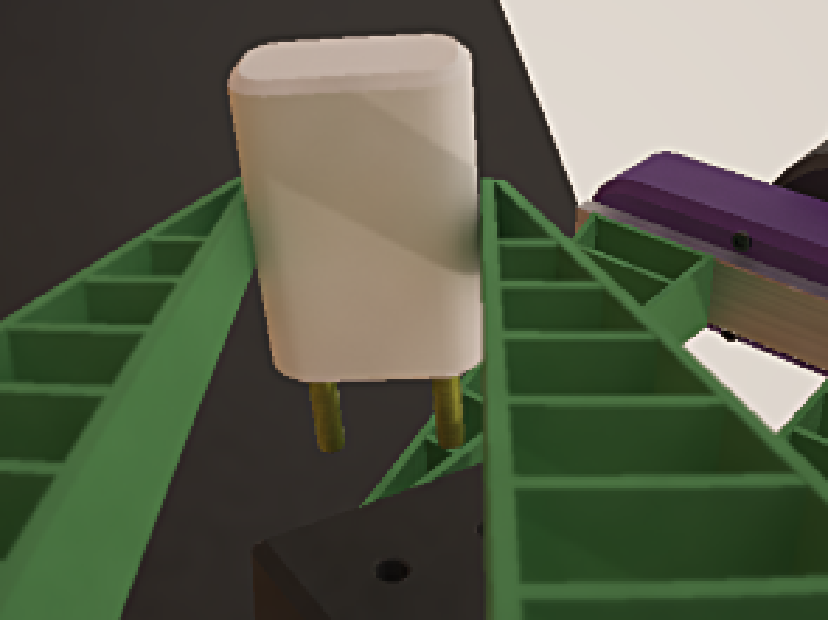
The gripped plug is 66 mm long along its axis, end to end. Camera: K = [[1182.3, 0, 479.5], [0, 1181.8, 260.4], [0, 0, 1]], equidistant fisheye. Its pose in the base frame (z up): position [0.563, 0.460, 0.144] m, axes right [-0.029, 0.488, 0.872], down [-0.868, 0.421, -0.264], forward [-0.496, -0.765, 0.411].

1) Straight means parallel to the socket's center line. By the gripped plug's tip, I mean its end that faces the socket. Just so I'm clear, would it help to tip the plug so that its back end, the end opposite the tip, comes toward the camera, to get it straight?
No

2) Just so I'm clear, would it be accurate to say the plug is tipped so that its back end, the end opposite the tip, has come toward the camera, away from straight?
Yes

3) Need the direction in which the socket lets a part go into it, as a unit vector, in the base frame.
[-0.99, 0.00, -0.12]

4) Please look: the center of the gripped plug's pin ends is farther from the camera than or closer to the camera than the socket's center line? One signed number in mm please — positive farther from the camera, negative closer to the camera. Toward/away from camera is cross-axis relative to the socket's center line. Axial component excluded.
+13.3

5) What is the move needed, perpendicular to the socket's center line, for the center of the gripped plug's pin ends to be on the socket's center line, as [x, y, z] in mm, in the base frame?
[-0.2, 16.0, 1.5]

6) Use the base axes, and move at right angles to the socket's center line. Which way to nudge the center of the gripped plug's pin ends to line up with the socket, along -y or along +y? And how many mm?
16.0 mm +y

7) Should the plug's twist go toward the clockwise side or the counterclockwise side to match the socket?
counterclockwise

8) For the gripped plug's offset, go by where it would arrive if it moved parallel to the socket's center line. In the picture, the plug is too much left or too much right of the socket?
Too much left

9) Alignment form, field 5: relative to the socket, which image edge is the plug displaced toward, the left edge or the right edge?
Left edge

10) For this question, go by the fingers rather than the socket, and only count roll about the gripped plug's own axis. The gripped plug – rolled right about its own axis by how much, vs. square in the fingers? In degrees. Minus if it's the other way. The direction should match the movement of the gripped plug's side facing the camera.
0

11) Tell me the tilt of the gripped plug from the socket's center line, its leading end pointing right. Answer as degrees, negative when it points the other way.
+7

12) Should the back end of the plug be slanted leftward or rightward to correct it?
It should be slanted rightward.

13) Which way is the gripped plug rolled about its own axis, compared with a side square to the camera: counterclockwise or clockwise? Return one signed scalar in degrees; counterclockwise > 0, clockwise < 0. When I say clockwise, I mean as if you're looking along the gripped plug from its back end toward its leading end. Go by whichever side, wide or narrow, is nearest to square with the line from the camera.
-8

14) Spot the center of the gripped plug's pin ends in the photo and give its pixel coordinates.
[391, 444]

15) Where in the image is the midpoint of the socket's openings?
[443, 548]

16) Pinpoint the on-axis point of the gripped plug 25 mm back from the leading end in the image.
[376, 315]

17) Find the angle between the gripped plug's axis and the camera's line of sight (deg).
49

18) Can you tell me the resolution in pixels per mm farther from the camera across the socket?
4.2

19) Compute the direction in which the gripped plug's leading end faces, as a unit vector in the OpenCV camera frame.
[0.05, 0.84, 0.53]

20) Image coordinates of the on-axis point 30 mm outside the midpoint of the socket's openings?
[455, 385]

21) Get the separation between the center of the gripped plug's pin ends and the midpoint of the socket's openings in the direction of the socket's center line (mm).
9.7

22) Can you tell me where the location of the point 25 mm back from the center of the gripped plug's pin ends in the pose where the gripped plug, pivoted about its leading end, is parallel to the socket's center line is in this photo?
[397, 306]

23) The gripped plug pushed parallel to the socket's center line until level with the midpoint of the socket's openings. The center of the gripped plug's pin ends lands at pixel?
[389, 492]
